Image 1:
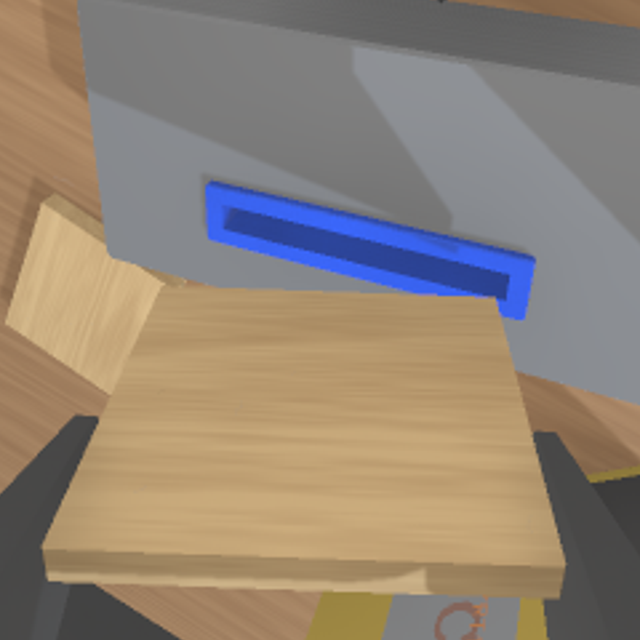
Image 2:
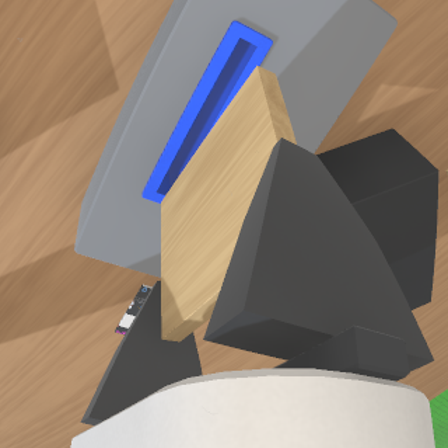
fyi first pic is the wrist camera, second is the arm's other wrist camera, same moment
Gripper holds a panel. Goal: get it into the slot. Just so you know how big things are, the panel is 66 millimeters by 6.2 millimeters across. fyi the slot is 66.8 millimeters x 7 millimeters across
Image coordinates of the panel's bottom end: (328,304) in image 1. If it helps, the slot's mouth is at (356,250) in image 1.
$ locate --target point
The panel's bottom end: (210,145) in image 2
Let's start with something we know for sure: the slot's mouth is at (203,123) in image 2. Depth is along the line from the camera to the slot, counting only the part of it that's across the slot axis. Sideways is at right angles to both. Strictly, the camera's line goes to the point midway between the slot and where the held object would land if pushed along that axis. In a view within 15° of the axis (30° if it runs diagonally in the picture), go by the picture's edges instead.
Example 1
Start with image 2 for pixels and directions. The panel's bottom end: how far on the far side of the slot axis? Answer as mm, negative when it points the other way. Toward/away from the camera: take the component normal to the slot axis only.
0.1
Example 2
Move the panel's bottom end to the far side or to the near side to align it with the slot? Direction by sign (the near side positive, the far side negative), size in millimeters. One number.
0.1
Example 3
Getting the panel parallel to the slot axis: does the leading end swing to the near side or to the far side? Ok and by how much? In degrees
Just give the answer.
15° to the far side
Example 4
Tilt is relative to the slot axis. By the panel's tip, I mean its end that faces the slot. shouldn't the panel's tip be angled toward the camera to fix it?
no
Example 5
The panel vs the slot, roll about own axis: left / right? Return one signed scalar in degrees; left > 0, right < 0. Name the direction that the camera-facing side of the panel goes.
2
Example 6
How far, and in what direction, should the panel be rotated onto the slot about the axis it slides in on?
2 degrees clockwise
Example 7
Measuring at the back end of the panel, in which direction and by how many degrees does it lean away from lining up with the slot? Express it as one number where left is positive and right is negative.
+9°
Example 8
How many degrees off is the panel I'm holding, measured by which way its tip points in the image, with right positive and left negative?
9°
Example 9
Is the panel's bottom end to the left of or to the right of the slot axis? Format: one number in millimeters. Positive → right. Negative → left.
-0.1
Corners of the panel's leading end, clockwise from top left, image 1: (161,285), (495,296), (492,322), (163,311)
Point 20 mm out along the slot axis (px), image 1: (324,309)
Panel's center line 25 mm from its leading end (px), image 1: (319,400)
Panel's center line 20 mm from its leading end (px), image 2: (215,192)
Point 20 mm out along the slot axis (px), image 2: (211,147)
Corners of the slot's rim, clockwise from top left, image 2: (239,37), (257,46), (172,198), (156,192)
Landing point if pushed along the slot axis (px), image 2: (202,123)
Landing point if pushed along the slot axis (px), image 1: (357,250)
